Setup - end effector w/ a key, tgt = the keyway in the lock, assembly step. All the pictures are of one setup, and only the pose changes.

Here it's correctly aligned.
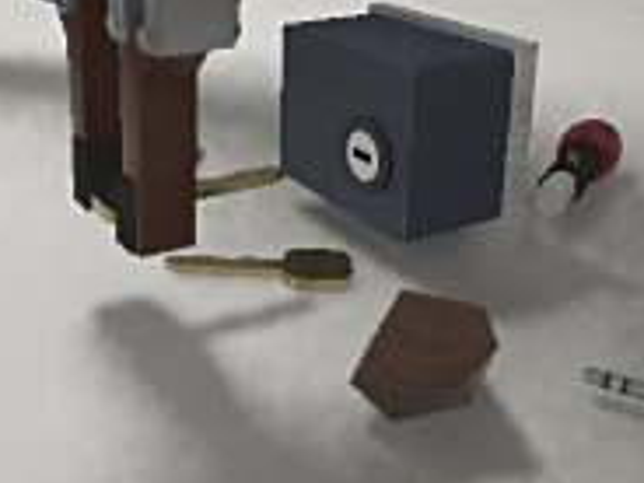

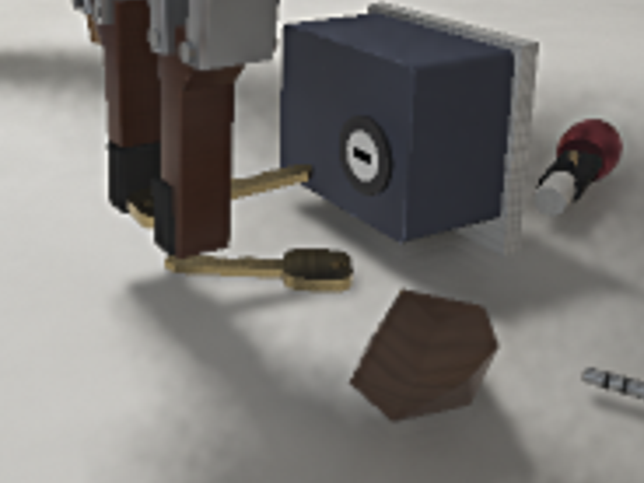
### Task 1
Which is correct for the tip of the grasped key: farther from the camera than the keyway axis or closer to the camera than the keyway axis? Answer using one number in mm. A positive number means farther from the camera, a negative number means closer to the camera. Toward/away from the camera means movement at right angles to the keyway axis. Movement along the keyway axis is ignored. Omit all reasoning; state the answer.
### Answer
3
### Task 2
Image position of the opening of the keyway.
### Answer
(362, 155)
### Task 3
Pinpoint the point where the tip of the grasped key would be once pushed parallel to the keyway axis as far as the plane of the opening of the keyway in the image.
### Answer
(356, 160)

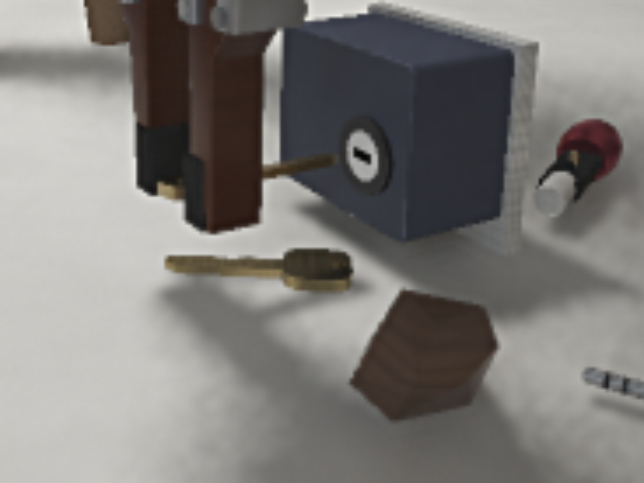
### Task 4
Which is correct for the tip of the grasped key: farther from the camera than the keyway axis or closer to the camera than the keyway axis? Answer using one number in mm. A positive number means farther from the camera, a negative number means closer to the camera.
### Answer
1
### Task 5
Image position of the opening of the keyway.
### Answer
(362, 155)
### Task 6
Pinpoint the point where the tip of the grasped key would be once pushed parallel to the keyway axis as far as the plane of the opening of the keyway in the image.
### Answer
(360, 152)

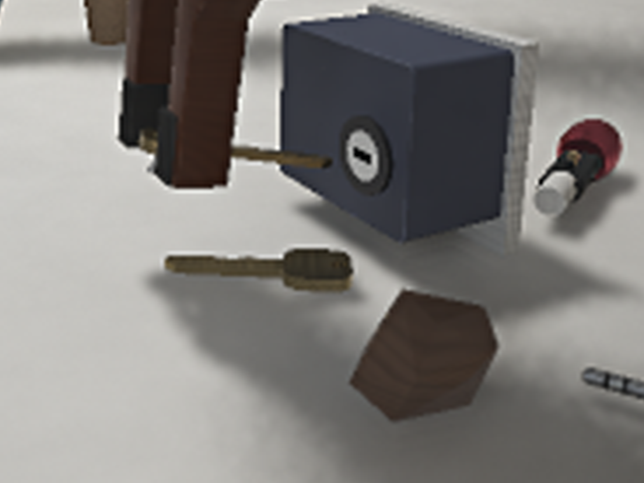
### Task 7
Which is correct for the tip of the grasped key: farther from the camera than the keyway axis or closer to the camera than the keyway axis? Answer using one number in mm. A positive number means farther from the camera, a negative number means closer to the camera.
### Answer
-3
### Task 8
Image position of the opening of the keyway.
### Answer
(362, 155)
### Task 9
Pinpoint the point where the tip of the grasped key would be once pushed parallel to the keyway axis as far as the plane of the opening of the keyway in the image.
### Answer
(369, 154)

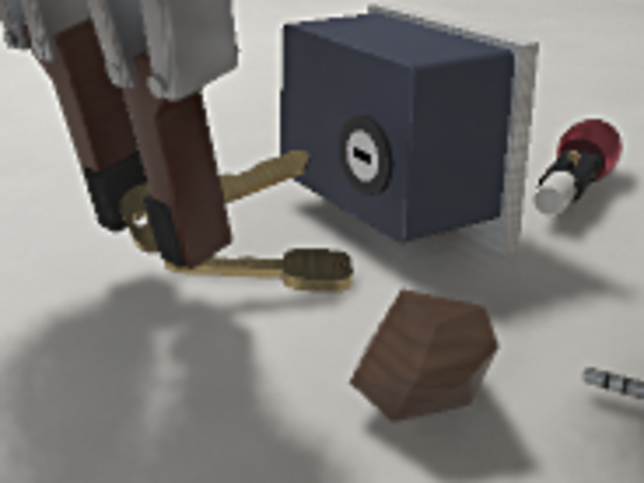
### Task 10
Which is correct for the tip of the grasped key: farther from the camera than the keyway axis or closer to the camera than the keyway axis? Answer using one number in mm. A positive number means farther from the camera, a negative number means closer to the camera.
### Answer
-2
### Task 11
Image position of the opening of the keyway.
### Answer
(362, 155)
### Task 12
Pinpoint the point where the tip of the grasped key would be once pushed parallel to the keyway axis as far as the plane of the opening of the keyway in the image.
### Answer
(364, 144)

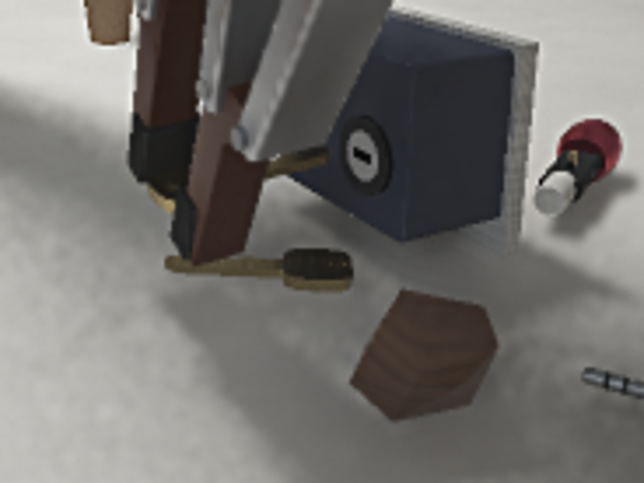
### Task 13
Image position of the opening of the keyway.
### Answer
(362, 155)
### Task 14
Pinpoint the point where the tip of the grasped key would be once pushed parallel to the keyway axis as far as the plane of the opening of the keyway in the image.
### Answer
(360, 145)

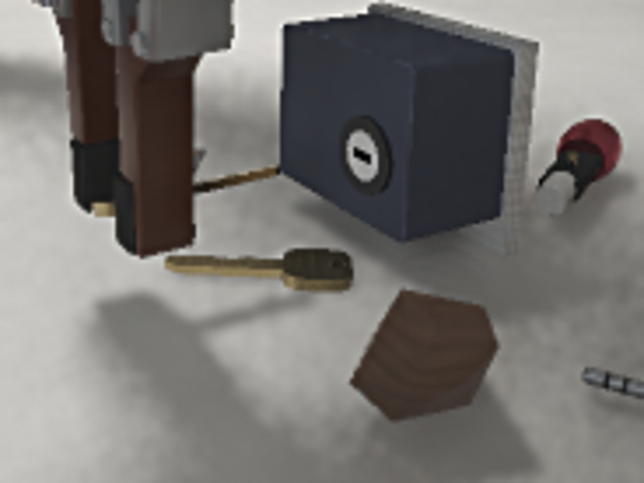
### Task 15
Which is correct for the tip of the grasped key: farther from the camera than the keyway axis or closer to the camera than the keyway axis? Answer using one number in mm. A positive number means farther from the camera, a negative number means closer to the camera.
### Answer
2
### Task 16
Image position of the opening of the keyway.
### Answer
(362, 155)
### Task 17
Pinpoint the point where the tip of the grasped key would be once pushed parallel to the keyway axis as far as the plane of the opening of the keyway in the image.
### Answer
(357, 153)

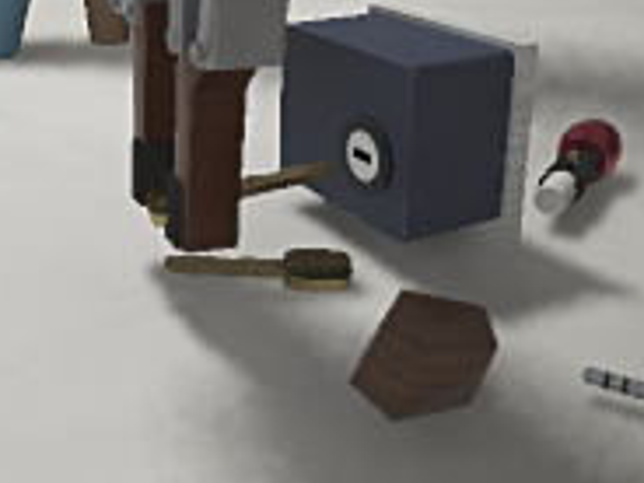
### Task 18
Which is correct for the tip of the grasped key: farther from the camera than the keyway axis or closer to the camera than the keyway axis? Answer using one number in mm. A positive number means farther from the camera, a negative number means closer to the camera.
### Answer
-1
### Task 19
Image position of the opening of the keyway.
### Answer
(362, 155)
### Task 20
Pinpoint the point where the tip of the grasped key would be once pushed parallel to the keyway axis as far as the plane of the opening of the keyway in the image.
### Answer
(365, 159)
